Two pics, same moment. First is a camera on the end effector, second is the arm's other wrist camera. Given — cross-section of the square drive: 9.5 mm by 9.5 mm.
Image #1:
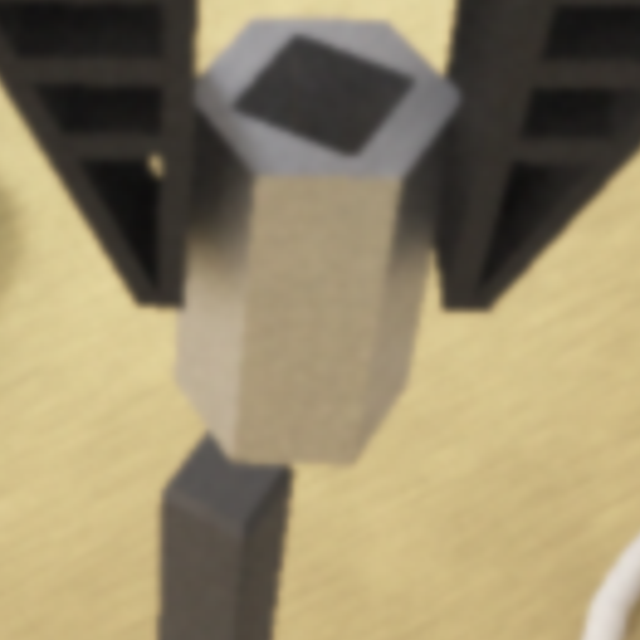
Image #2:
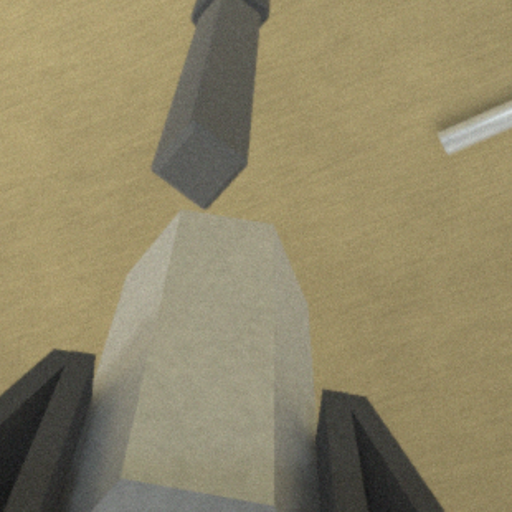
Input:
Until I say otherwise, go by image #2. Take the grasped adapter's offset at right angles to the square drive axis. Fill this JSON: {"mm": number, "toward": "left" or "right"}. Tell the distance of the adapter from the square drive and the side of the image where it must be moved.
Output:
{"mm": 4.4, "toward": "left"}
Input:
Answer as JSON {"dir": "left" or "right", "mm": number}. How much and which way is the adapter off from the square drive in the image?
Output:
{"dir": "right", "mm": 4.4}
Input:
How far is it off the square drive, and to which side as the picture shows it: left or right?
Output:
4.4 mm to the right
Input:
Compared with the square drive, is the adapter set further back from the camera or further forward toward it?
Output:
Further back
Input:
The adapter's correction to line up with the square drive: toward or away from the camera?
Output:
Toward
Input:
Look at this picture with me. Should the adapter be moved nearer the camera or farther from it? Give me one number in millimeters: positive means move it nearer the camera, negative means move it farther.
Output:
+2.2 mm
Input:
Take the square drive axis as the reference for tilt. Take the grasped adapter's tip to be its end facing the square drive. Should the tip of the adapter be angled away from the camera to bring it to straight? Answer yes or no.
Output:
no
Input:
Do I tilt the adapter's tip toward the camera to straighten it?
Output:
Yes.
